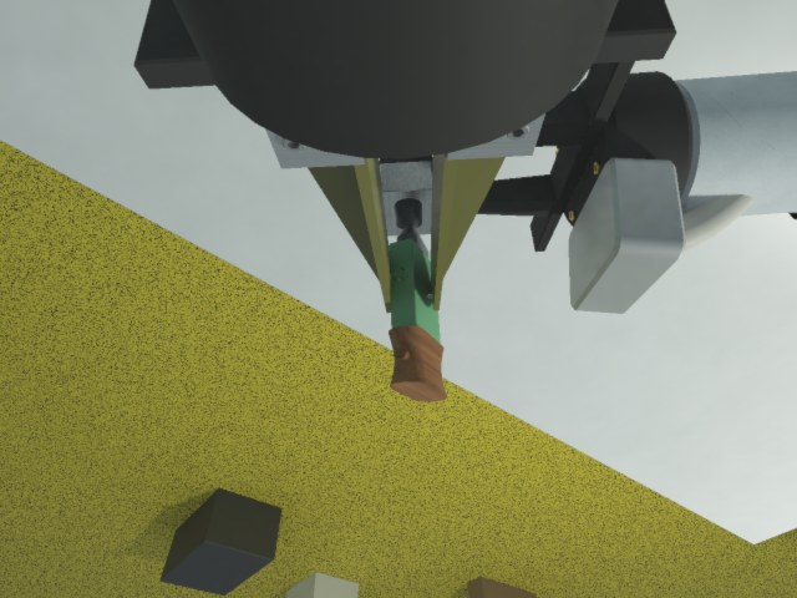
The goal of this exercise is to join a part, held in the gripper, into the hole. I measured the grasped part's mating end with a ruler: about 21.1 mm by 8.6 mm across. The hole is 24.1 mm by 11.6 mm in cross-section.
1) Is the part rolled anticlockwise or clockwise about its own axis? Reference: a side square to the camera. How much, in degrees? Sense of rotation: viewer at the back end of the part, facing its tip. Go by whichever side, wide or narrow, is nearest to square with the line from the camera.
Anticlockwise, 19°

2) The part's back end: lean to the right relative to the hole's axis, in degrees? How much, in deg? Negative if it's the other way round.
0

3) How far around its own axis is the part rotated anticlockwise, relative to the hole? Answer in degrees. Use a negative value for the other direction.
20

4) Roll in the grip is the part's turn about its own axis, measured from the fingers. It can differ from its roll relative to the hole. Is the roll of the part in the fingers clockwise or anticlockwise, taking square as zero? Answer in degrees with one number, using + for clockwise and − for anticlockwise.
-20
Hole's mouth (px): (408, 214)
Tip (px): (412, 230)
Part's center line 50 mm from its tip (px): (417, 344)
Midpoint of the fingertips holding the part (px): (412, 294)
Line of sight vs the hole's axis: 57°
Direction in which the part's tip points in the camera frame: [-0.03, -0.92, 0.40]

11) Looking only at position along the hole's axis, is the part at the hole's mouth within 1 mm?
No
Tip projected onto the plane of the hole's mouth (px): (411, 212)
